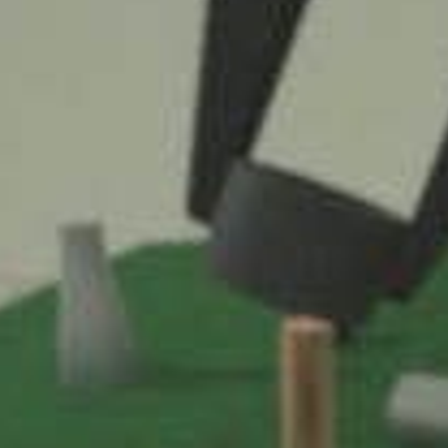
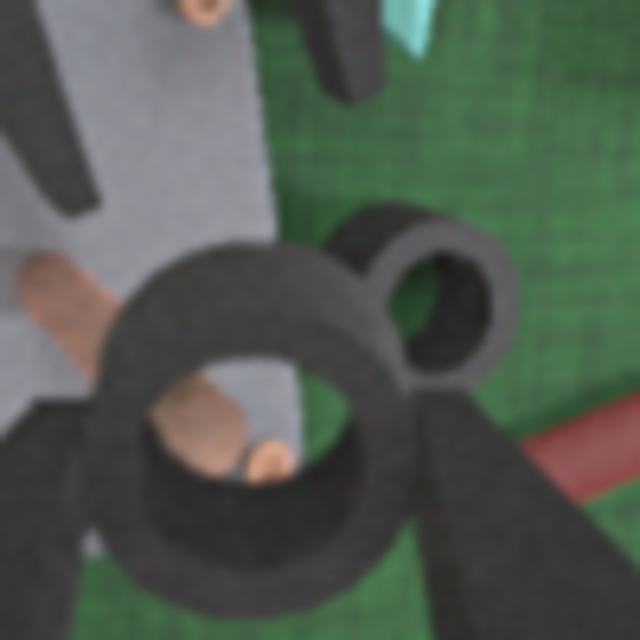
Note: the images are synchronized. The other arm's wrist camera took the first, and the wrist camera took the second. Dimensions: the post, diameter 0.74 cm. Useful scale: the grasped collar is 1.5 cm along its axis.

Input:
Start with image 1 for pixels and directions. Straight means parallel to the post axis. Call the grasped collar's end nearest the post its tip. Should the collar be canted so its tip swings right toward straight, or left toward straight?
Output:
Right
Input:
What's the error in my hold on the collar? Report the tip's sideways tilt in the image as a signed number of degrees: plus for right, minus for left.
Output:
-21°
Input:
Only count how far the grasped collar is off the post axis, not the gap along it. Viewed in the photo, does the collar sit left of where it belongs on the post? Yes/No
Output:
Yes
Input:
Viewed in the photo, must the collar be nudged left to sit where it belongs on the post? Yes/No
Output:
No
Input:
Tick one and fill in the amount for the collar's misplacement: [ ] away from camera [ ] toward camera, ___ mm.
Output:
Toward camera, 5.6 mm
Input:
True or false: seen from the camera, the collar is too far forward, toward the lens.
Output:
True
